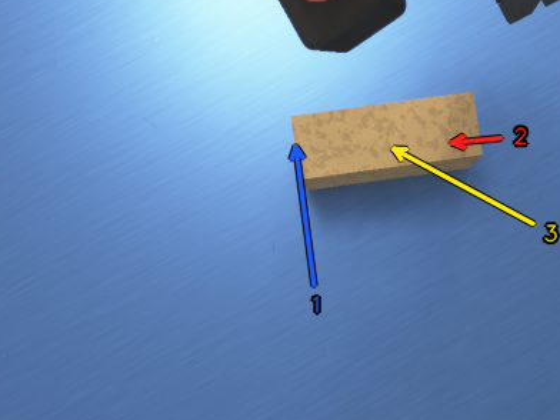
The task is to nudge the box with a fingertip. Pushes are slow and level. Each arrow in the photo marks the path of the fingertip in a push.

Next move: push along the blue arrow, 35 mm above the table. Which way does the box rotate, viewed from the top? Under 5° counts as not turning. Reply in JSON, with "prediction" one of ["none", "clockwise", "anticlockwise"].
{"prediction": "clockwise"}
